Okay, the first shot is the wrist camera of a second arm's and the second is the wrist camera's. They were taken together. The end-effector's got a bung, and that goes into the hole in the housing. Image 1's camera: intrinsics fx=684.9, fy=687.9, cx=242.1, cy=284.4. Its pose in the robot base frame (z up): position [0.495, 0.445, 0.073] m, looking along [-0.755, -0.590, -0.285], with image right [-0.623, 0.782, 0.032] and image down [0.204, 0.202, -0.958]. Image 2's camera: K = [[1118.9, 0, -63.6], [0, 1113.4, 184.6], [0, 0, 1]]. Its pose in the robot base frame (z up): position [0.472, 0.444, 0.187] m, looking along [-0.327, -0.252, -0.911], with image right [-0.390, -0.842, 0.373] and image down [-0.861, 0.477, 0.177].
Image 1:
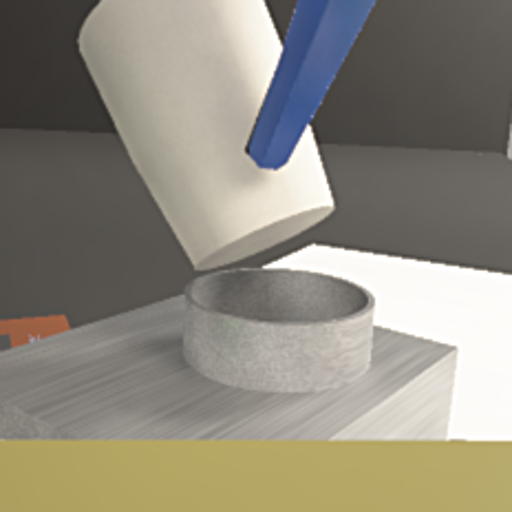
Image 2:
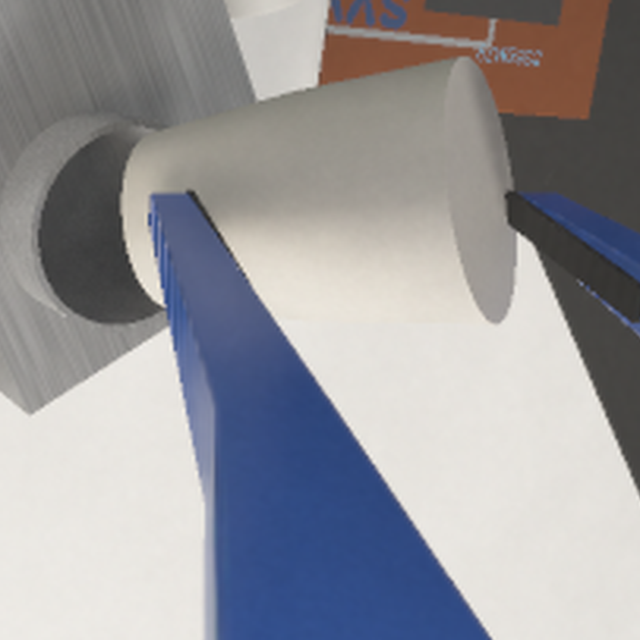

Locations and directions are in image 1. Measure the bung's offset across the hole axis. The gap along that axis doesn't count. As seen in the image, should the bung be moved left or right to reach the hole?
Right
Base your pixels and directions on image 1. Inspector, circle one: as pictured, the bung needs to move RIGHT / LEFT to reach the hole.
Right
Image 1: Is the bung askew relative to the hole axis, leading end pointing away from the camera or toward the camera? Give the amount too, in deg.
toward, 21°
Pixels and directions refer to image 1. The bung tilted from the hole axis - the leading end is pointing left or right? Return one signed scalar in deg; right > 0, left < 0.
26
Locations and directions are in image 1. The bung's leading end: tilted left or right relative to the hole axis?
right
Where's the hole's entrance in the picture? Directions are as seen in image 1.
(279, 292)
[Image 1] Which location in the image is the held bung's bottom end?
(264, 239)
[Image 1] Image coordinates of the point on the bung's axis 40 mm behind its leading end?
(177, 40)
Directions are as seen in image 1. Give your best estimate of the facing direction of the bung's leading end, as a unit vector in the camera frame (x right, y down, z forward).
[0.40, 0.91, -0.09]
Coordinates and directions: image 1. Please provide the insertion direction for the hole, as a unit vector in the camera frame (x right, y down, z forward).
[-0.03, 0.96, 0.29]
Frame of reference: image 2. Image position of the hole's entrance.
(129, 227)
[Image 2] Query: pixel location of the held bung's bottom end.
(166, 219)
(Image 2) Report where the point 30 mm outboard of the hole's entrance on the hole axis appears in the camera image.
(245, 273)
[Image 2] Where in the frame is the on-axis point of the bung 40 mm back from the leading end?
(445, 192)
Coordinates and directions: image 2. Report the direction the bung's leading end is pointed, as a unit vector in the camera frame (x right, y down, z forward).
[-0.78, 0.11, 0.62]
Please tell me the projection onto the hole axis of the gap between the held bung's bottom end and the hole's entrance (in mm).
10 mm
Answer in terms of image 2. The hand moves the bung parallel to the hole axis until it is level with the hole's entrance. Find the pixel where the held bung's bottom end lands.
(129, 206)
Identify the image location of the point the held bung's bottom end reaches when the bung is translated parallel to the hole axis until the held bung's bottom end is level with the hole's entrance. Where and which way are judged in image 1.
(262, 294)
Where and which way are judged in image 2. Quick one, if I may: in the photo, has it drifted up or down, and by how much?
Up, 3 mm
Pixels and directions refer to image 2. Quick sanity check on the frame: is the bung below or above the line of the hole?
Above
